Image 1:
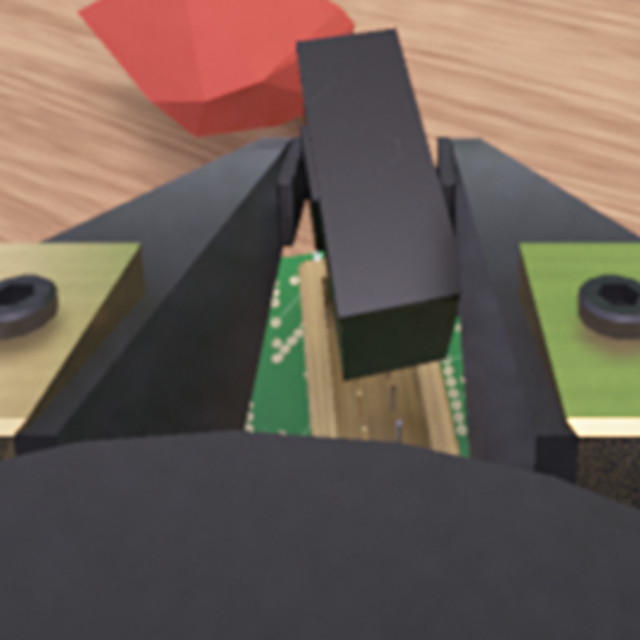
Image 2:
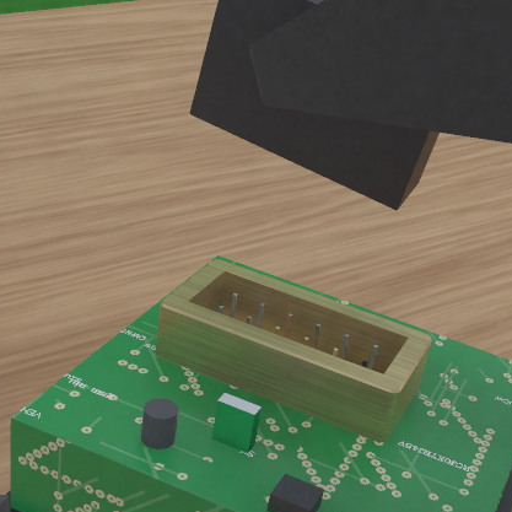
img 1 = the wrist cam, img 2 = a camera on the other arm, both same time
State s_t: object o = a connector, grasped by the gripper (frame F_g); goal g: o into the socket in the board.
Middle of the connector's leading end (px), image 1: [369, 242]
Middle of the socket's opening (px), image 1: [374, 369]
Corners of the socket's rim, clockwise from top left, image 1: [321, 276], [398, 265], [439, 483], [344, 502]
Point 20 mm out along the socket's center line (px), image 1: [372, 312]
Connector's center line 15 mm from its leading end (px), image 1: [370, 194]
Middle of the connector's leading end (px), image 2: [306, 150]
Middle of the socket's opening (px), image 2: [299, 319]
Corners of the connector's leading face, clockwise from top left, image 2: [189, 114], [224, 94], [418, 184], [396, 211]
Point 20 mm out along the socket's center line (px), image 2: [318, 225]
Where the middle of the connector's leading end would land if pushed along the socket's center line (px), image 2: [277, 310]
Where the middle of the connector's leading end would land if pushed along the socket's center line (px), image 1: [372, 344]
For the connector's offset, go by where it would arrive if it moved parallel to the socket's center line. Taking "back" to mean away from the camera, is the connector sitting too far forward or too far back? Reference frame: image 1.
too far back
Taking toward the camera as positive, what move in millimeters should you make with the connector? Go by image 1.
4.8 mm
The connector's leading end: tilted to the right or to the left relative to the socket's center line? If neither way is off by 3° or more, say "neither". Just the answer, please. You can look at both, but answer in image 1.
neither
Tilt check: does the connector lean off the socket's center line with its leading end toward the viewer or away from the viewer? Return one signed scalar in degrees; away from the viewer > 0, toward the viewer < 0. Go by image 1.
+8
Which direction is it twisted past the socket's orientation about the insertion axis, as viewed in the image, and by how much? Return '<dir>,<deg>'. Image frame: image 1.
counterclockwise,3
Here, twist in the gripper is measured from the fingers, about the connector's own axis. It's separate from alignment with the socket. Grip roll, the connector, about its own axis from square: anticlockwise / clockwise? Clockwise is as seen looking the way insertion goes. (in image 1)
Anticlockwise
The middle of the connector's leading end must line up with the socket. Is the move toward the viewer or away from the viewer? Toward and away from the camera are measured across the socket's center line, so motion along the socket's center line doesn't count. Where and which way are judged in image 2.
Toward
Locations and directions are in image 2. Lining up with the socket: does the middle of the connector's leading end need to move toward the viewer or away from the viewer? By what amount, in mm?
1.8 mm toward
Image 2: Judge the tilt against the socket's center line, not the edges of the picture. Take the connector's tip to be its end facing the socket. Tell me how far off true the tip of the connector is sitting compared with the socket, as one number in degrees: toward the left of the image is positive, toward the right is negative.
8°
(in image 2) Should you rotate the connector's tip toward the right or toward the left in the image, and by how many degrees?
Toward the right, 8°
